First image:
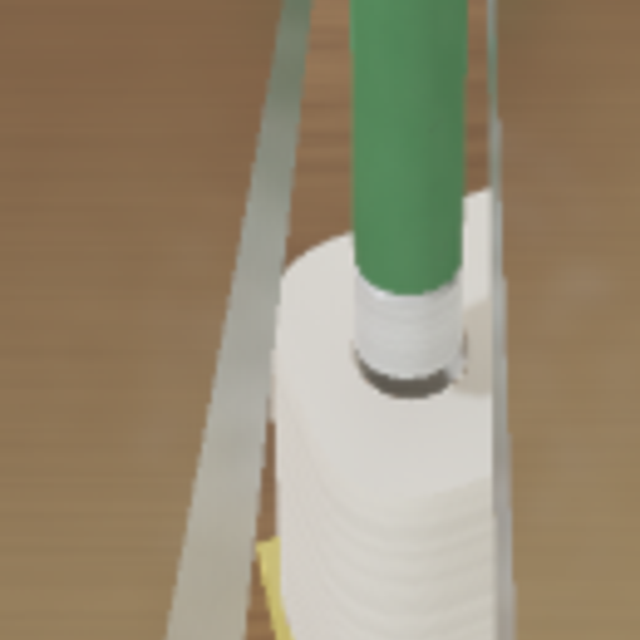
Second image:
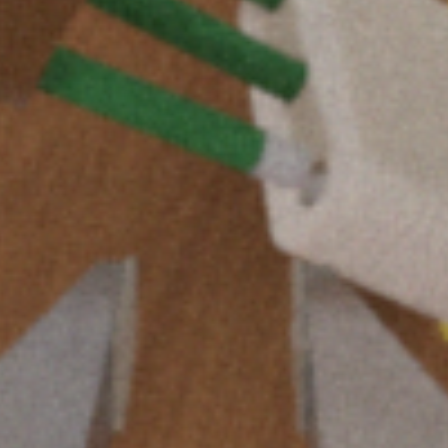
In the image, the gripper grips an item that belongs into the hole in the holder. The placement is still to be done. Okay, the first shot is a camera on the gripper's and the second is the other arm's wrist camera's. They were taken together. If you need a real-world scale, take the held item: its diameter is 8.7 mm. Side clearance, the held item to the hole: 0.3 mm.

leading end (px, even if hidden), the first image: x=408, y=344
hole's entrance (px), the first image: x=411, y=348
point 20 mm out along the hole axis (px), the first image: x=412, y=191
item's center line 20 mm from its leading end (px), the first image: x=408, y=164
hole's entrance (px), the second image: x=312, y=184
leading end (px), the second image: x=302, y=170
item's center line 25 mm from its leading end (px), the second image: x=183, y=122
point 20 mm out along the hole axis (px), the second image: x=224, y=142
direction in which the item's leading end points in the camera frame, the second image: [0.85, 0.35, 0.39]
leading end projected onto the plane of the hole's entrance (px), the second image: x=321, y=179
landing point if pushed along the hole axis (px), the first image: x=408, y=378
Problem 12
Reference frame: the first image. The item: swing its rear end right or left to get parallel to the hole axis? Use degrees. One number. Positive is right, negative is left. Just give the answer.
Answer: 0
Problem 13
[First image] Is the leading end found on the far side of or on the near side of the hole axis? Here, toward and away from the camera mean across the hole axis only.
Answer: near side
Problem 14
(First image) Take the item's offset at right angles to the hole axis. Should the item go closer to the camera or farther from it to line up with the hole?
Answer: Farther
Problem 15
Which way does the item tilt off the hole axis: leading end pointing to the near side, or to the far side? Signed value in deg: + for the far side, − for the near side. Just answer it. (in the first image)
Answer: -5
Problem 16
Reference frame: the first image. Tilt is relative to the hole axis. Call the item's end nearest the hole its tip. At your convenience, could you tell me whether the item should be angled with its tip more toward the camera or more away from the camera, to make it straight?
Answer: Away
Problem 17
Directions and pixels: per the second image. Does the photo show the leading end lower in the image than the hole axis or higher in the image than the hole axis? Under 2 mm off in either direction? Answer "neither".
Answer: neither
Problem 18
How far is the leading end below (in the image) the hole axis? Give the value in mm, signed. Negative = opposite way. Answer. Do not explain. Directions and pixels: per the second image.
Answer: -1.4
